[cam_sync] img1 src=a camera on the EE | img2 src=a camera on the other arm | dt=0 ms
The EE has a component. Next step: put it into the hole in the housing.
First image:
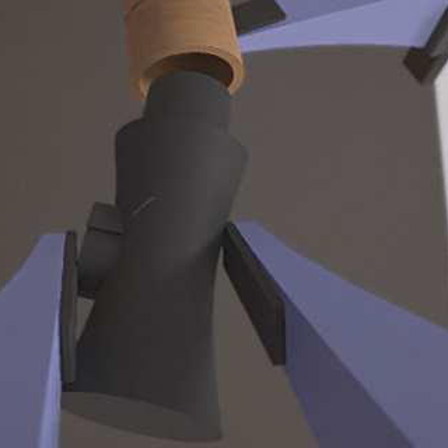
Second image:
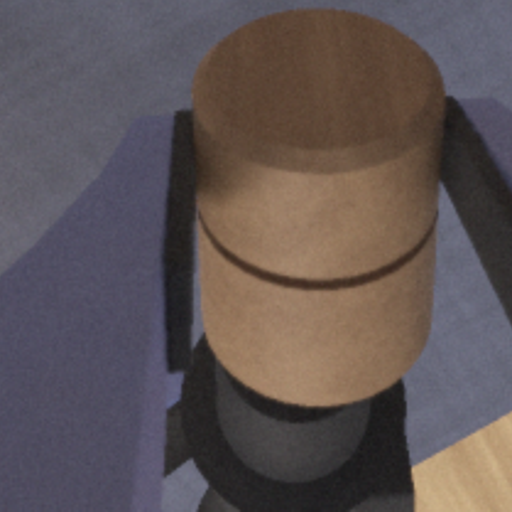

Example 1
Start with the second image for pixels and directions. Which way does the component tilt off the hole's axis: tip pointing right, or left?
Right
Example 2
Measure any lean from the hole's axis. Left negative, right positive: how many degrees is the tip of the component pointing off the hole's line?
2.1°
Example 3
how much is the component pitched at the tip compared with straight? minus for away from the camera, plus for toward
+15.2°
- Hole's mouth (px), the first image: (186, 80)
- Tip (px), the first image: (190, 96)
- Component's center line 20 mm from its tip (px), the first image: (171, 207)
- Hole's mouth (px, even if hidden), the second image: (316, 302)
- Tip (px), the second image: (297, 340)
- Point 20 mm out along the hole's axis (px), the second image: (315, 464)
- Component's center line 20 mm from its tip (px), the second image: (290, 440)
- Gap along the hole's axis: 4.3 mm
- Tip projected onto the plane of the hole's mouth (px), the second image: (297, 304)
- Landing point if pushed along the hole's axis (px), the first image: (187, 74)
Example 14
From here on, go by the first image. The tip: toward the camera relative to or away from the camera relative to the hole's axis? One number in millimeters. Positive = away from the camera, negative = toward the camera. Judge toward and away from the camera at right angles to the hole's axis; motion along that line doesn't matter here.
-1.7
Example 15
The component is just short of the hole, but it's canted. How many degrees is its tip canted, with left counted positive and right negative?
-15.0°
